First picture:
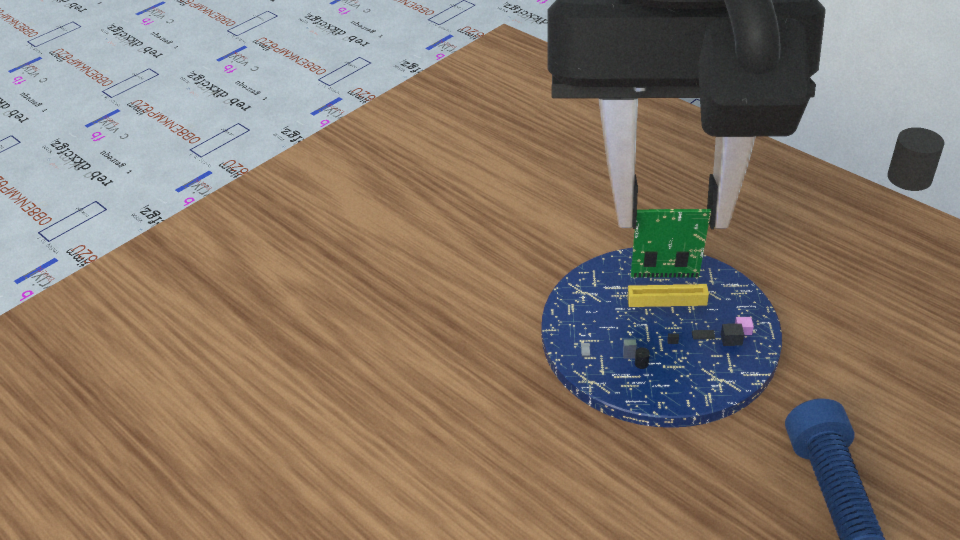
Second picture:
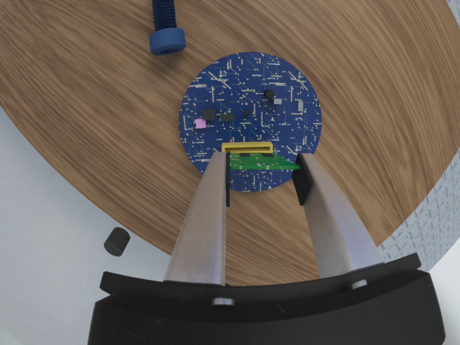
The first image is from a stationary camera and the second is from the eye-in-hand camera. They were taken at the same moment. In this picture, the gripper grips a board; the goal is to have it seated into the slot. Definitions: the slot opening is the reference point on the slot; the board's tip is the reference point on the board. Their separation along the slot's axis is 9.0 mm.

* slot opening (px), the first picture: (668, 290)
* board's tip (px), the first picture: (664, 276)
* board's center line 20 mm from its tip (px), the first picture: (668, 251)
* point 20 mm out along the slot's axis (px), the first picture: (671, 258)
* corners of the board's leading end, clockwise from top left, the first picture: (630, 274), (698, 274), (698, 277), (630, 277)
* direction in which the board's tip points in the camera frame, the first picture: [0.07, 0.57, 0.82]
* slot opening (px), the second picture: (247, 149)
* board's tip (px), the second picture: (252, 153)
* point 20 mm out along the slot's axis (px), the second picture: (250, 159)
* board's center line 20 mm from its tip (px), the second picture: (256, 157)
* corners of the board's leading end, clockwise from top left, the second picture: (229, 152), (274, 152), (274, 155), (229, 154)
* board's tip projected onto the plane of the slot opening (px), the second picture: (250, 149)
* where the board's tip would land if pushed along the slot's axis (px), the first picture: (663, 290)
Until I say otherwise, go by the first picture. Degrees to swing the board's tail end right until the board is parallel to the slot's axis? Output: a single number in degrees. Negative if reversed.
-1
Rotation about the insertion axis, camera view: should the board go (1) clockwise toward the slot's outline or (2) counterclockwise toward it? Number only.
2
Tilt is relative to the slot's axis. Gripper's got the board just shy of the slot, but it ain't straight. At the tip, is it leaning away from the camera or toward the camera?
Away
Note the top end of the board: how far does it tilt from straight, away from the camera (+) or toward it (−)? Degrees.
-12°
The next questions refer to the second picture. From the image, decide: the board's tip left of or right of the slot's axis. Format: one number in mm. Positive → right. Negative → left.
+2.2
